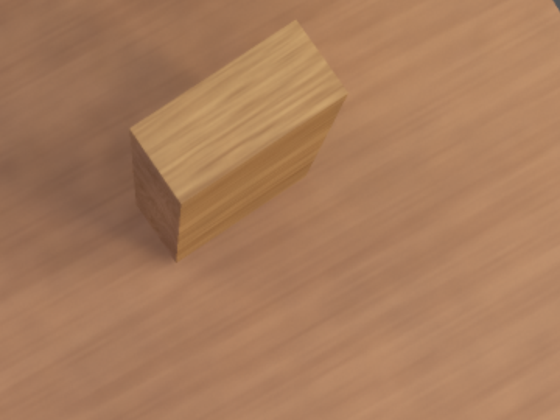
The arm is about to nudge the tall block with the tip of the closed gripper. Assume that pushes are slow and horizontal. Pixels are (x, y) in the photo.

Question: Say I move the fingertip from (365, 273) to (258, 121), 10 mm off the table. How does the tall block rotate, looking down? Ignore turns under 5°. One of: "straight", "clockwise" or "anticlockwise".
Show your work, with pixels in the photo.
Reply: In the photo, it goes mostly up.
The center of mass is at (229, 155). Projected to the push's height, it's at (222, 185).
The push's line passes right of the center of mass.
Pushing up, right of the center of mass, turns it counterclockwise.
Answer: anticlockwise
